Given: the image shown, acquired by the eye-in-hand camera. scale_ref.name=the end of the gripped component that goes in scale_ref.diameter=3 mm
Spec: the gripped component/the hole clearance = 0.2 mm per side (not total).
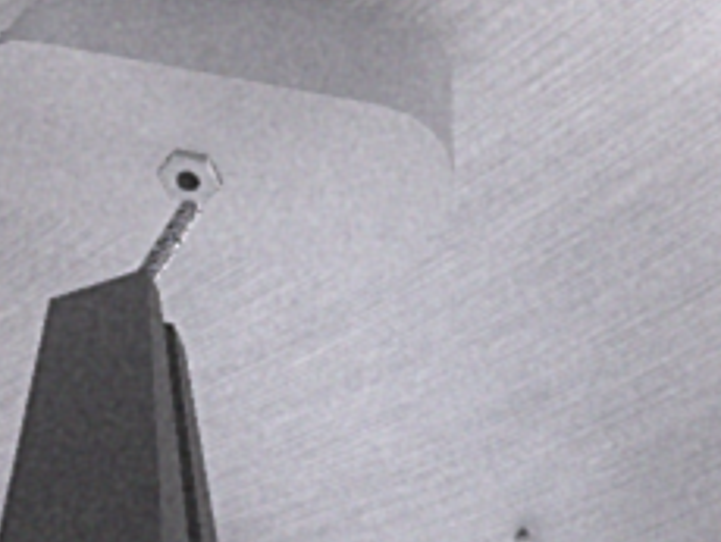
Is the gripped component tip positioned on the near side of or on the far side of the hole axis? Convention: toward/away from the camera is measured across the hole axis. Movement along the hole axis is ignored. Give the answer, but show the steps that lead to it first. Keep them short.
Leading end at [191, 206], hole at [187, 181]
Gap along the axis ≈ 7.9 mm
Pushed straight in, it lands at [205, 173]
Its miss has a component of 13.8 px to the near side
Scale that way ≈ 6.04 px/mm
Offset = 13.8 / 6.04 = 2.3 mm
Final answer: Near side
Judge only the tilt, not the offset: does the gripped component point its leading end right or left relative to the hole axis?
Right
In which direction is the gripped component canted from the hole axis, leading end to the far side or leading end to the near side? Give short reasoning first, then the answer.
If it were straight, the gripped component would be seen about 37° from end-on
It's seen about 50° from end-on
Its tail end leans 50 - 37 = 13° to the far side, so its leading end points to the near side
Final answer: Near side
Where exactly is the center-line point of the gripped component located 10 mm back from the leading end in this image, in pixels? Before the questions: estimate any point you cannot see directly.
[157, 260]
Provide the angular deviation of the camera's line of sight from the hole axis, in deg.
36
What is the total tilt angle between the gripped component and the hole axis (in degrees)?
14
